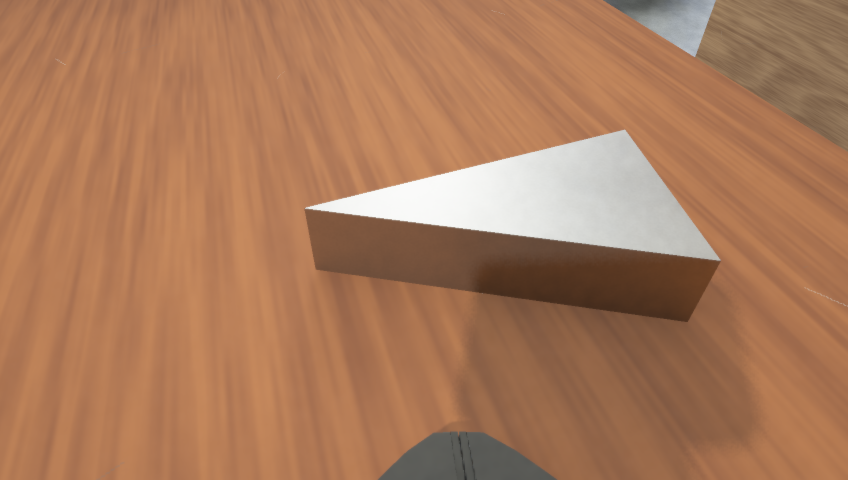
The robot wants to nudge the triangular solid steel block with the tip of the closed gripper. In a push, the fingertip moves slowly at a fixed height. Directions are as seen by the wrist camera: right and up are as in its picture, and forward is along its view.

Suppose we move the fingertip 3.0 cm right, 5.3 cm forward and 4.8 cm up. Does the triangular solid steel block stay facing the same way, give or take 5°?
Yes
